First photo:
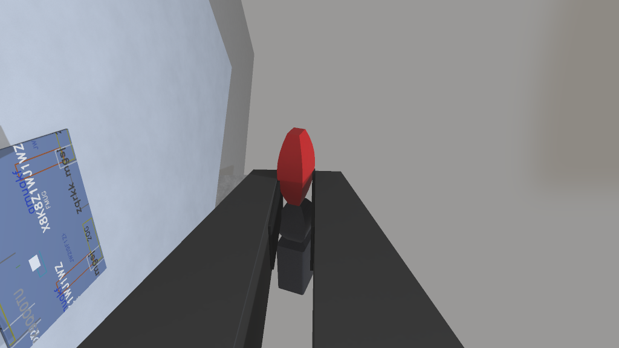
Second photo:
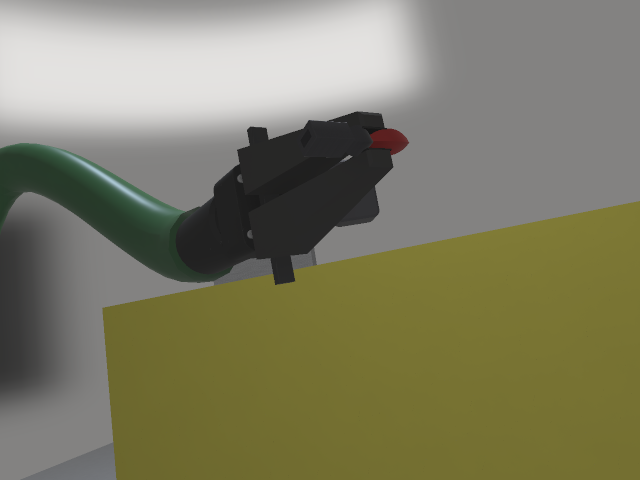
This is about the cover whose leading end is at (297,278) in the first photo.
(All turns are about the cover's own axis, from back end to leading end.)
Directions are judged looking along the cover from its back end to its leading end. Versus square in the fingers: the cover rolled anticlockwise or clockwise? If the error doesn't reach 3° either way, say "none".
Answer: clockwise
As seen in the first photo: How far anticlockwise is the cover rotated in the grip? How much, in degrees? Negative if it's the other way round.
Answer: -19
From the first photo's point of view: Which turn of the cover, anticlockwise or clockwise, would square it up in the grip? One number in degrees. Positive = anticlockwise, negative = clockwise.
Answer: 19
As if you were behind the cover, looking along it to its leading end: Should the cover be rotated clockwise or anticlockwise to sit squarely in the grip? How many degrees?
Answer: anticlockwise, 19°
